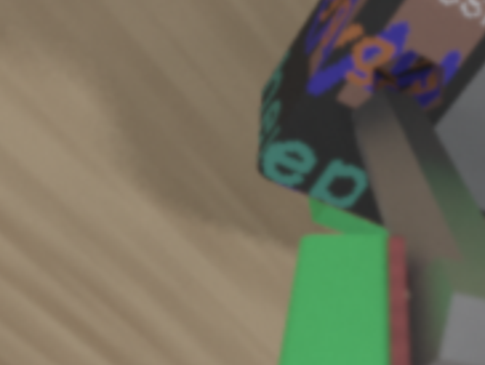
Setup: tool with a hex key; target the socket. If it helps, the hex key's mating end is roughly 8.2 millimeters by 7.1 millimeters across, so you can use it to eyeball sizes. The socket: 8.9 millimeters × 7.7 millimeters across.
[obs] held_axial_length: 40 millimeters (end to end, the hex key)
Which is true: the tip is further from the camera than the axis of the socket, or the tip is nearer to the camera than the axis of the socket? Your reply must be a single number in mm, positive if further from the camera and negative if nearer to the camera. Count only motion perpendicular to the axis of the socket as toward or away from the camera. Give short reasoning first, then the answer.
Tip at (386, 120), socket at (407, 86)
Gap along the axis ≈ 0.8 mm
Pushed straight in, it lands at (385, 116)
Its miss has a component of 25.3 px further from the camera
Scale that way ≈ 7.77 px/mm
Offset = 25.3 / 7.77 = 3.3 mm
=> 3.3
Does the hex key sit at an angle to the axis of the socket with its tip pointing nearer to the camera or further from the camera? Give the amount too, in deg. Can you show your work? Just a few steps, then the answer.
If it were straight, the hex key would be seen about 35° from end-on
It's seen about 26° from end-on
Its back end leans 35 - 26 = 9° nearer to the camera, so its tip points further from the camera
=> further, 9°
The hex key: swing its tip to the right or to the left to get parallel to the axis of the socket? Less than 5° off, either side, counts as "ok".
right
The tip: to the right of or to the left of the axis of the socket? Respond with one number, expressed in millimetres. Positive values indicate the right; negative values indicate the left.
-3.0
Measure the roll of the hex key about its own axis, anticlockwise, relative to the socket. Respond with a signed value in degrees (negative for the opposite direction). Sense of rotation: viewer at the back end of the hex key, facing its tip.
10
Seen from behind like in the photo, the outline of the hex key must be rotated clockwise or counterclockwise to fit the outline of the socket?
clockwise
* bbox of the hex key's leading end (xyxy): [356, 91, 415, 148]
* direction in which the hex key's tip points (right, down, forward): [-0.18, -0.43, 0.89]
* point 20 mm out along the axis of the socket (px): (435, 209)
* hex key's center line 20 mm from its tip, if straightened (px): (408, 248)
